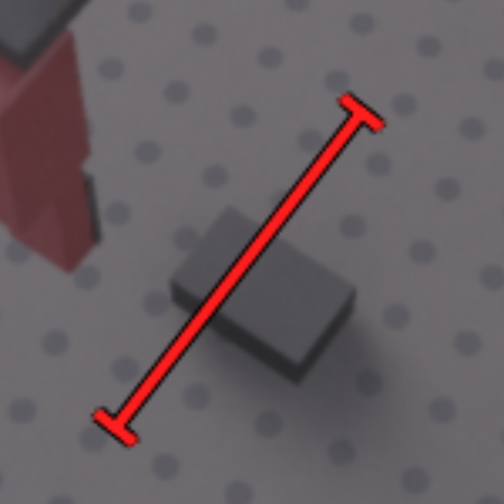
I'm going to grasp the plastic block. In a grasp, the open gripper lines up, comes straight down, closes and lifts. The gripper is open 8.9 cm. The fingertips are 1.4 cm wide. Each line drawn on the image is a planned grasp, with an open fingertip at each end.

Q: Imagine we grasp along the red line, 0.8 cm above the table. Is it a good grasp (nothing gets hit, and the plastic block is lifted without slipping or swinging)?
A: Yes.
